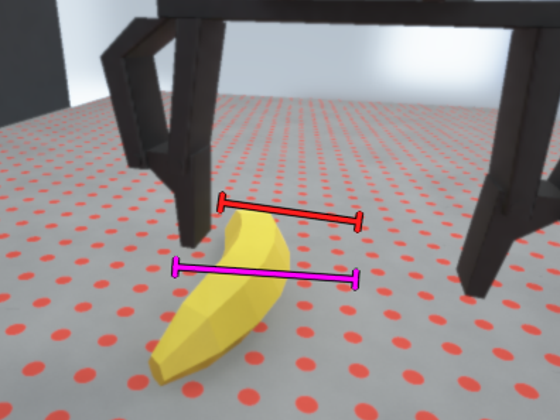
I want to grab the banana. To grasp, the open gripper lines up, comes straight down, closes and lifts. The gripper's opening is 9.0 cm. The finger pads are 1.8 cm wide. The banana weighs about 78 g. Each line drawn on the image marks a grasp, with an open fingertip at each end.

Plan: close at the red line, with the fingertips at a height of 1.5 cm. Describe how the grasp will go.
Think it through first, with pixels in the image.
Open fingertips: [221, 202] and [358, 221]
Way in: clear.
Between the pads: nothing. They close 0.6 cm to the side of it.
Answer: The fingers miss it, and close on air.
